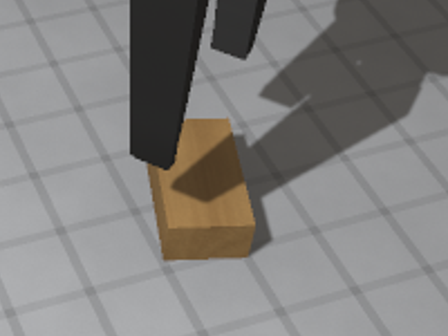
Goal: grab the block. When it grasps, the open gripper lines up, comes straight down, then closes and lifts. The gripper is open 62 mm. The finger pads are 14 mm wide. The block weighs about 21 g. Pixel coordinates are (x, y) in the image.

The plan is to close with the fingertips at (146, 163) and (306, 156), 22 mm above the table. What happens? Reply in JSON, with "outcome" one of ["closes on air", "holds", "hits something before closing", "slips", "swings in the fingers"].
{"outcome": "closes on air"}
